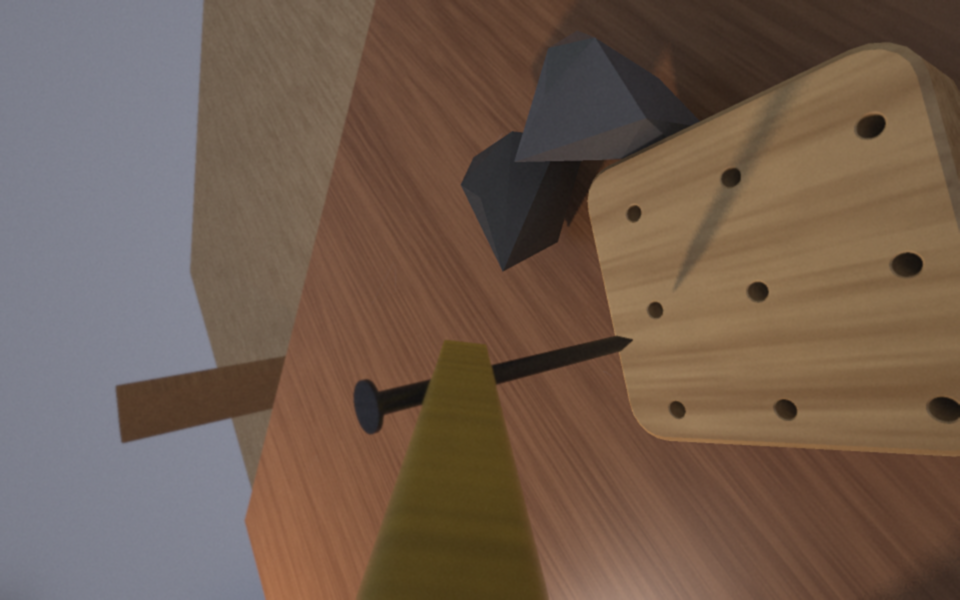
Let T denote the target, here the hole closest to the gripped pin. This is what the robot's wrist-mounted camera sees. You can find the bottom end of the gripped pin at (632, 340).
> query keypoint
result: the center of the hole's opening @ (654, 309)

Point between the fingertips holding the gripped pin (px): (461, 370)
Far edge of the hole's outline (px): (647, 311)
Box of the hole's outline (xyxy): [647, 301, 662, 318]
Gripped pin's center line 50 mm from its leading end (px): (492, 375)
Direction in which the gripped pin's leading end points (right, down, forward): [0.78, -0.10, 0.62]
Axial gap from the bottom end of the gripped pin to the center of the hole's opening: 7.9 mm
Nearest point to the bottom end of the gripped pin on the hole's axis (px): (638, 313)
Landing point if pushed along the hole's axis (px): (648, 335)
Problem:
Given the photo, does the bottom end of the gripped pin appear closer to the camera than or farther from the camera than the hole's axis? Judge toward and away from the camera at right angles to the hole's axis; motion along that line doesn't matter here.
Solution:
Farther
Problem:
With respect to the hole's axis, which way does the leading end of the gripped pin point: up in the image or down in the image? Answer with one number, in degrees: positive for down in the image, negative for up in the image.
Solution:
0
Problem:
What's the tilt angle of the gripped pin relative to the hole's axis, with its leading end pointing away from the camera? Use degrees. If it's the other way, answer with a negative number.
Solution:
+1
